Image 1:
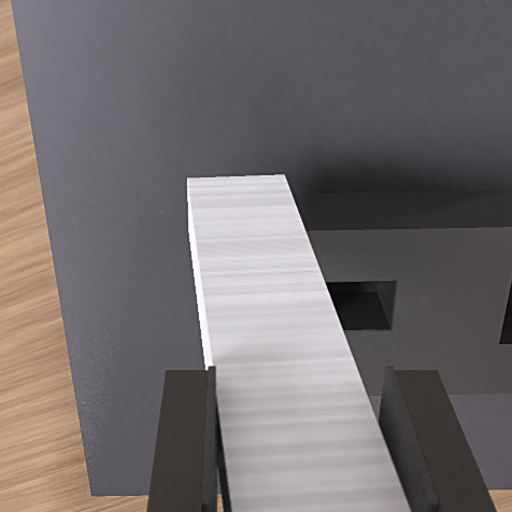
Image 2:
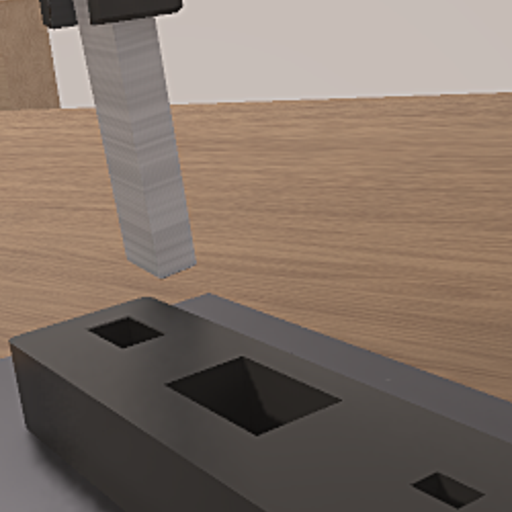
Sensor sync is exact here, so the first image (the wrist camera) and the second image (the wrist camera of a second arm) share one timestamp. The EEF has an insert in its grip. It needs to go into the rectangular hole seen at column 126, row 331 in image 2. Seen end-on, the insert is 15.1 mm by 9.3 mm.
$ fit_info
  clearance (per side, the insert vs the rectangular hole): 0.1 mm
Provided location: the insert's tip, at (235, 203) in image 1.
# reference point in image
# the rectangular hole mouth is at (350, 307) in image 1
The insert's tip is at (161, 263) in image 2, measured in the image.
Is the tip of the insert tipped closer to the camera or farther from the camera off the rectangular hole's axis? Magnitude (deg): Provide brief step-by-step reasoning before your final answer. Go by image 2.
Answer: If it were straight, the insert would be seen about 74° from end-on
It's seen about 66° from end-on
Its tail end leans 74 - 66 = 8° closer to the camera, so its tip points farther from the camera
Answer: Farther, 8°

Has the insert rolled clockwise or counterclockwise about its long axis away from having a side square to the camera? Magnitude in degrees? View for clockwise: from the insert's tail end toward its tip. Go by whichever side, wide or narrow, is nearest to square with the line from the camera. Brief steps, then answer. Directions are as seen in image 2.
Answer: Across its tip, its midline runs from (143, 270) to (178, 256)
Square to the camera, that would run from (140, 267) to (181, 259)
So it's rolled about 27° counterclockwise
Answer: Counterclockwise, 27°

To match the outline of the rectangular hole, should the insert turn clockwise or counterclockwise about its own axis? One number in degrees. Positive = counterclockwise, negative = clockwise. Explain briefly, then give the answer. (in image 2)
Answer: Across its tip, its midline runs from (143, 270) to (178, 256)
Matched to the rectangular hole, that would run from (143, 271) to (178, 256)
So it's rolled about 1° clockwise
Answer: 1

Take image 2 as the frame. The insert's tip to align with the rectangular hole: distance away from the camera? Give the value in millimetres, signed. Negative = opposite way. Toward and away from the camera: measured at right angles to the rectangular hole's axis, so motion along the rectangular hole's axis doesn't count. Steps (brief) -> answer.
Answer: Image 2: tip at (161, 263), rectangular hole at (126, 331)
Image 1: tip at (235, 203), rectangular hole at (350, 307)
Let g be the gap along the axis, d the offset away from image 2's camera, and s the offset to the right in image 2
s ≈ 9.3 mm
In image 2 it looks 13.8 mm out along the axis: 0.94 g + 0.34 d - 0.01 s = 13.8
In image 1 it looks -21.0 mm out along the axis: 0.46 g - 0.63 d - 0.62 s = -21.0
Solving: g = 4.8 mm, d = 27.7 mm
Answer: -27.7

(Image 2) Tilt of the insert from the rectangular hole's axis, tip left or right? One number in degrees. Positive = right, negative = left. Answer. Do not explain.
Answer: 3

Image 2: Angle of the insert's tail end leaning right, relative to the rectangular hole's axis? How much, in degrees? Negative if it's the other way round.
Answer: -3
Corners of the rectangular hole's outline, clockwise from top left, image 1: (308, 283), (396, 281), (390, 330), (306, 331)
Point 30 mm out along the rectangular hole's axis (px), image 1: (376, 398)
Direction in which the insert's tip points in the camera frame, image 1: [-0.10, -0.64, 0.76]
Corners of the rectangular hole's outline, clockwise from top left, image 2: (87, 329), (128, 316), (166, 333), (123, 348)
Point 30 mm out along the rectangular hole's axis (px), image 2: (102, 180)
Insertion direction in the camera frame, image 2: [0.13, 0.93, 0.33]
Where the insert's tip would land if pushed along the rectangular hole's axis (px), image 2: (164, 284)
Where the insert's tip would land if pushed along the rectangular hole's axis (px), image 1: (235, 193)
